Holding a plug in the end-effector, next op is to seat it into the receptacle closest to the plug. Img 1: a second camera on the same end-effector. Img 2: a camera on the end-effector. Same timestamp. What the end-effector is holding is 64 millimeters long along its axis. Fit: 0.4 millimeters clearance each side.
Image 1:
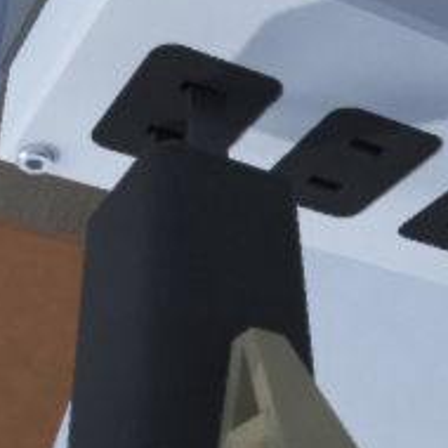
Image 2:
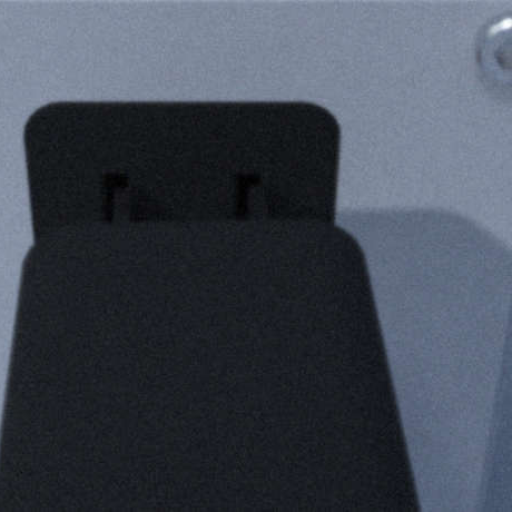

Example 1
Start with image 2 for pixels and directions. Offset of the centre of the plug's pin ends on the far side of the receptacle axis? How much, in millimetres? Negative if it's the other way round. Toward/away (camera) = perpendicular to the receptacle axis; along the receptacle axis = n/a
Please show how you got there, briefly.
Image 2: tip at (189, 212), receptacle at (183, 206)
Image 1: tip at (187, 115), receptacle at (183, 114)
Let g be the gap along the axis, d the offset away from image 2's camera, and s the offset to the right in image 2
s ≈ 0.6 mm
In image 2 it looks 0.6 mm out along the axis: 0.59 g + 0.81 d = 0.6
In image 1 it looks 0.6 mm across the axis (right is positive): 0.87 d + 0.5 s = 0.6
Solving: g = 0.5 mm, d = 0.3 mm
Answer: 0.3

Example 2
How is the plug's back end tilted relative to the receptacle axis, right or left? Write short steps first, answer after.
Tip at (189, 212)
30 mm back along its center line: (198, 431)
If it were straight, that would be at (185, 439)
The difference has a component of 13.0 px right
At about 12.81 px/mm, that's 13.0 / 12.81 = 1.0 mm
Its back end leans asin(1.0 / 30) = 2° that way, so its tip points left
Answer: Right

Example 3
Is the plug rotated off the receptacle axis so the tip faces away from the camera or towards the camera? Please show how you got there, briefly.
Tip at (189, 212)
30 mm back along its center line: (198, 431)
If it were straight, that would be at (185, 439)
The difference has a component of 8.4 px towards the camera
At about 9.06 px/mm, that's 8.4 / 9.06 = 0.9 mm
Its back end leans asin(0.9 / 30) = 2° that way, so its tip points away from the camera
Answer: Away

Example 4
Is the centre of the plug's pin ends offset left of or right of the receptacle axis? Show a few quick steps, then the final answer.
Tip at (189, 212), receptacle at (183, 206)
Gap along the axis ≈ 0.5 mm
Pushed straight in, it lands at (189, 209)
Its miss has a component of 6.7 px right
Scale that way ≈ 10.36 px/mm
Offset = 6.7 / 10.36 = 0.6 mm
Answer: Right

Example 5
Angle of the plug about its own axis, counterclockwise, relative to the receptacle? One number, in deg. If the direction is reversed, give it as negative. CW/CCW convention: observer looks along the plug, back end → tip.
0
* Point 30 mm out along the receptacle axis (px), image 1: (185, 276)
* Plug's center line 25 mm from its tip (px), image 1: (188, 243)
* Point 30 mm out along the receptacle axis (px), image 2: (177, 431)
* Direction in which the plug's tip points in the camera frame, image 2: [-0.03, -0.57, 0.82]
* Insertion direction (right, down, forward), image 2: [0.00, -0.59, 0.81]
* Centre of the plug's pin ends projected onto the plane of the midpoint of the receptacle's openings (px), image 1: (187, 113)
